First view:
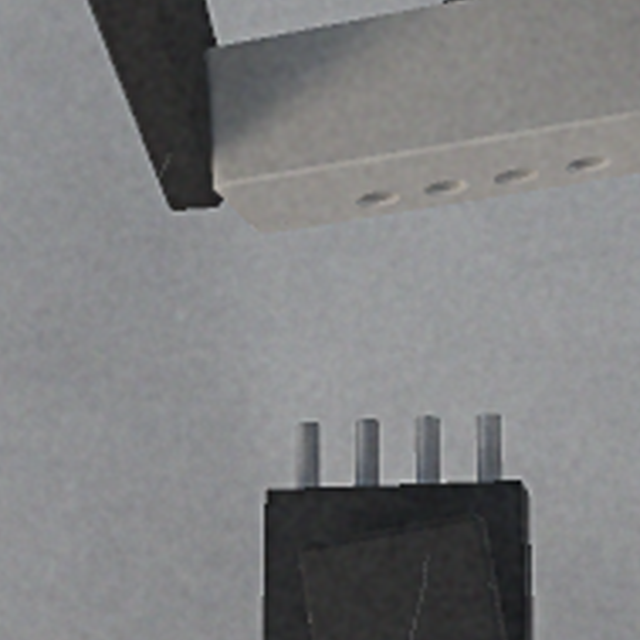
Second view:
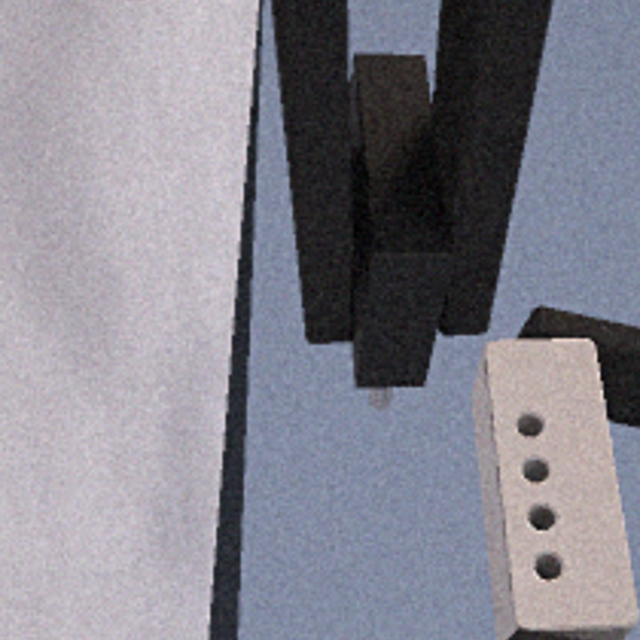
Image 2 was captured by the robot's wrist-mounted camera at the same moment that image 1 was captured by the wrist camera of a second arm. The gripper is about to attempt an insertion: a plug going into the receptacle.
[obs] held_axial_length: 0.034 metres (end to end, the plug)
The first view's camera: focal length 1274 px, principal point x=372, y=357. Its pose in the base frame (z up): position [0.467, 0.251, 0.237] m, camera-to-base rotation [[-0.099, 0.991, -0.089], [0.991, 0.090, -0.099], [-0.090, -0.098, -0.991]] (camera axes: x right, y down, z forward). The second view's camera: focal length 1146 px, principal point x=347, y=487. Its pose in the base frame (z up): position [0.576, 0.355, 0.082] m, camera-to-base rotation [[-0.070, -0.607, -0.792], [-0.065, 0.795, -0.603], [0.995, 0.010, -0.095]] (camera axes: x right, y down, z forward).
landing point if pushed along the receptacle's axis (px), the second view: x=367, y=404
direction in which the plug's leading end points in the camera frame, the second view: [-0.08, 0.50, 0.86]
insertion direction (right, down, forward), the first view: [-0.10, -0.97, 0.21]
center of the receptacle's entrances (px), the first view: x=481, y=182
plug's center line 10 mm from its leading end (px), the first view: x=397, y=496
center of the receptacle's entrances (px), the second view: x=538, y=493
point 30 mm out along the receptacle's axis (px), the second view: x=578, y=397
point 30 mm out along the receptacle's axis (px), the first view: x=514, y=446
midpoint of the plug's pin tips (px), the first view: x=397, y=419
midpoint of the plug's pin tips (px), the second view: x=373, y=331
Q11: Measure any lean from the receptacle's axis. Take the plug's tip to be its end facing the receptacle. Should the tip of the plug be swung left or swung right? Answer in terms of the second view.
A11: It should be swung right.
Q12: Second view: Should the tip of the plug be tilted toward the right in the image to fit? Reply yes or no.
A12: yes
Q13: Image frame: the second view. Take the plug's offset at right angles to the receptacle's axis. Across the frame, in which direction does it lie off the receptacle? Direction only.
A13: left
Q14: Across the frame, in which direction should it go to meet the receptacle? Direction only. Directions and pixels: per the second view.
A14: right
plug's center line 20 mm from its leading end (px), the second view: x=388, y=233
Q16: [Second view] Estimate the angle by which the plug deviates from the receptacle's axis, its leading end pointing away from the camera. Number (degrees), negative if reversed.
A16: -6
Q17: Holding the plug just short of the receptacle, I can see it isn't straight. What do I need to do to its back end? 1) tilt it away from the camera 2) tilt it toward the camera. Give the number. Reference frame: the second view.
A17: 2
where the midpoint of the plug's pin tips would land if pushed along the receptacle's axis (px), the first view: x=380, y=263
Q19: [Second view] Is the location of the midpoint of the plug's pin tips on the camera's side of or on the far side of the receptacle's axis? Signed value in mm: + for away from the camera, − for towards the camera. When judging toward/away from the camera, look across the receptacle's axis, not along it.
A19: 8.9
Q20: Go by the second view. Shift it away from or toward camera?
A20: Toward
